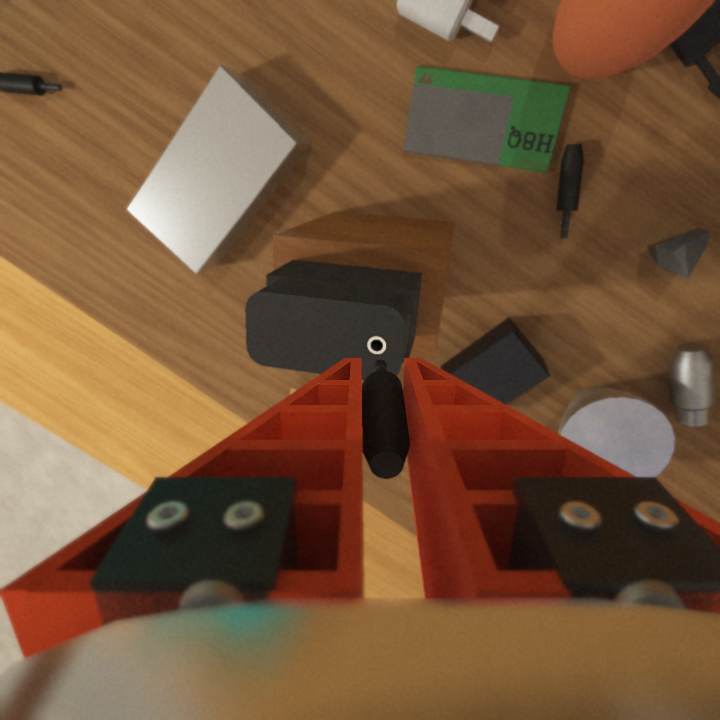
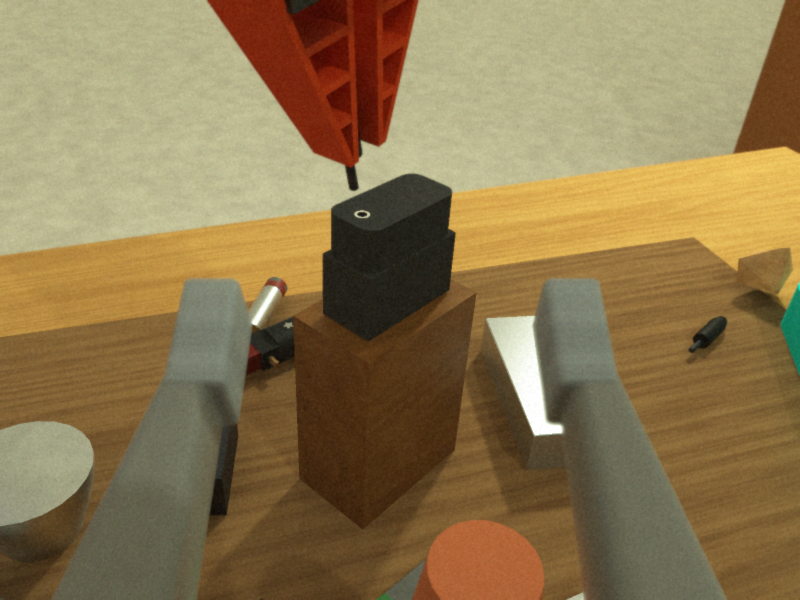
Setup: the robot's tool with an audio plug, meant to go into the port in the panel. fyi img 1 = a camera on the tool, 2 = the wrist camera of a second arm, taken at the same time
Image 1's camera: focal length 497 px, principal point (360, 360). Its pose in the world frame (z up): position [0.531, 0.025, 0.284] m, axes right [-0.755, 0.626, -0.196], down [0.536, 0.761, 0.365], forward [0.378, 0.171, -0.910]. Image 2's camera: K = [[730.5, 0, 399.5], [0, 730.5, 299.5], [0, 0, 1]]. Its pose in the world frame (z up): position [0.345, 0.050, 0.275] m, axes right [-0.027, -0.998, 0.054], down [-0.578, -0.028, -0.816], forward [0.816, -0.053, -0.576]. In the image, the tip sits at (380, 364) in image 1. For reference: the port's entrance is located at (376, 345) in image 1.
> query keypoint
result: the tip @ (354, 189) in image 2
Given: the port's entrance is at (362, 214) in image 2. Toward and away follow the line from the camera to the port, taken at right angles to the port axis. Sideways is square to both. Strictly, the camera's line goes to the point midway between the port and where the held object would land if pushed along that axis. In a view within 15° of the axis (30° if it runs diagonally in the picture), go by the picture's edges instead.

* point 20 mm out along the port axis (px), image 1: (364, 371)
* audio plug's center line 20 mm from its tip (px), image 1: (382, 400)
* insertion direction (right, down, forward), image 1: [0.20, -0.37, 0.91]
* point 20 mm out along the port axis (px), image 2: (363, 163)
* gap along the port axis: 11 mm
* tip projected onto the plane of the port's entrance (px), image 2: (353, 215)
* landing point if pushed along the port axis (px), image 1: (386, 350)
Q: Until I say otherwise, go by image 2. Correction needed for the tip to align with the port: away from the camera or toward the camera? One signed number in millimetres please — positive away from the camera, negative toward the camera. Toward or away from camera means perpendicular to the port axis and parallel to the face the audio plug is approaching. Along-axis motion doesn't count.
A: +1
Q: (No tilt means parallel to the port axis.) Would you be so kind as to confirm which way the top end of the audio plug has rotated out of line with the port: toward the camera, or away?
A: Toward
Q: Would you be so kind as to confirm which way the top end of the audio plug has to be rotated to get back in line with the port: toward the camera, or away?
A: Away
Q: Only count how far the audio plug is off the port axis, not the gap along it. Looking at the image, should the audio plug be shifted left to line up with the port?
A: No
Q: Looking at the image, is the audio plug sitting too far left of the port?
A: Yes
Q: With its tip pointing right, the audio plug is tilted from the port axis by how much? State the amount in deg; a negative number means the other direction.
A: +10
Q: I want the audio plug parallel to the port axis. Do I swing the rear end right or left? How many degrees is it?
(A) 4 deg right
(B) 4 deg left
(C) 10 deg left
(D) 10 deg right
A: D
